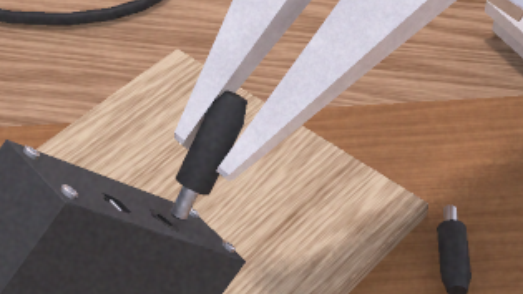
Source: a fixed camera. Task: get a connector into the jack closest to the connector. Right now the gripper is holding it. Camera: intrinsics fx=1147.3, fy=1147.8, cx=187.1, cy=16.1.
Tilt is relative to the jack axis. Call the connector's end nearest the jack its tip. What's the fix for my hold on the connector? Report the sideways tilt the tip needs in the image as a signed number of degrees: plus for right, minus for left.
-10°
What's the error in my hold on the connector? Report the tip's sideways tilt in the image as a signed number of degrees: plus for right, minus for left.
10°
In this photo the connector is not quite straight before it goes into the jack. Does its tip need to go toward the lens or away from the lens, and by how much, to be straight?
Toward the lens, 6°
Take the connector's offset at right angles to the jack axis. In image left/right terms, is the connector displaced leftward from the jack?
No
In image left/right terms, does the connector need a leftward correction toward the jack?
Yes
